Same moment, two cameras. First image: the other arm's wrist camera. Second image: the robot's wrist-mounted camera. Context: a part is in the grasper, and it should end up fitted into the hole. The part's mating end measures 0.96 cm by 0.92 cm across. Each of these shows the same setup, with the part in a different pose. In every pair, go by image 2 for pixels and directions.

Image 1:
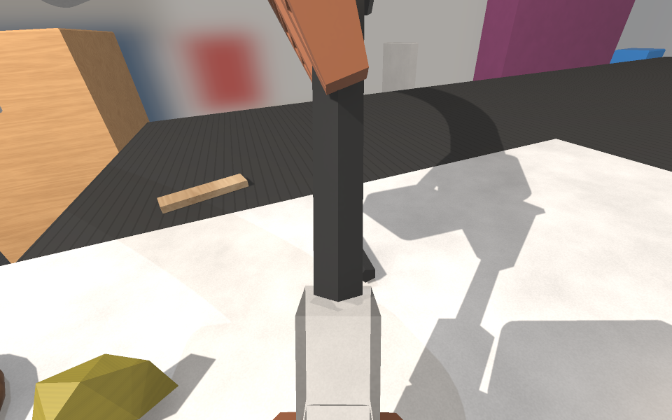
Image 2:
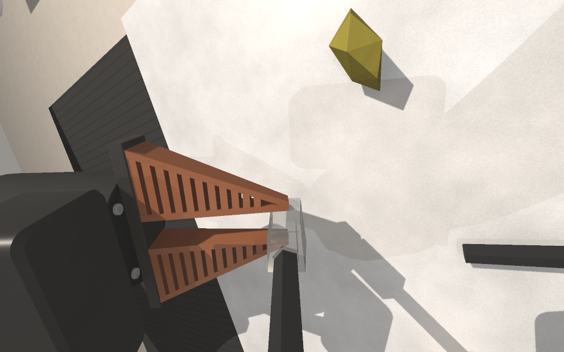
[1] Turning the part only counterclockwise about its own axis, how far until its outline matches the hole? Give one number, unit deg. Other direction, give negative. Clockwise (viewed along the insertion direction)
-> 0

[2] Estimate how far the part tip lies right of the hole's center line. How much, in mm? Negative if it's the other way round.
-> 0.0

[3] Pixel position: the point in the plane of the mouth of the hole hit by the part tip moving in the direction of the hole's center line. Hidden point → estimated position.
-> [286, 257]

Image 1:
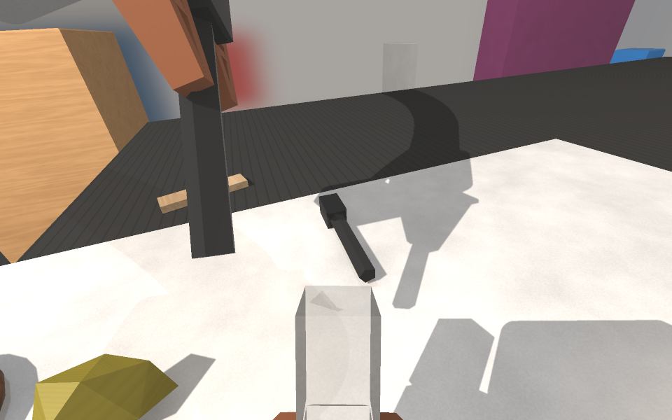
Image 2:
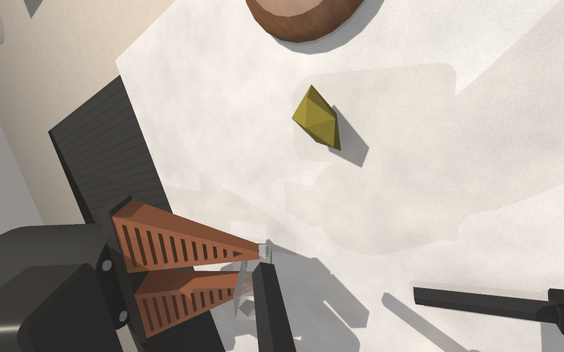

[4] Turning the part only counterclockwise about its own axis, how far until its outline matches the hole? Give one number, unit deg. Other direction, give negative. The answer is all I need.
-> 0

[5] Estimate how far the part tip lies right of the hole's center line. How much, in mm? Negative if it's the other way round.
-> 3.6

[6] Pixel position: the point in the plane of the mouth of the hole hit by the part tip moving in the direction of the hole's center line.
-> [265, 260]
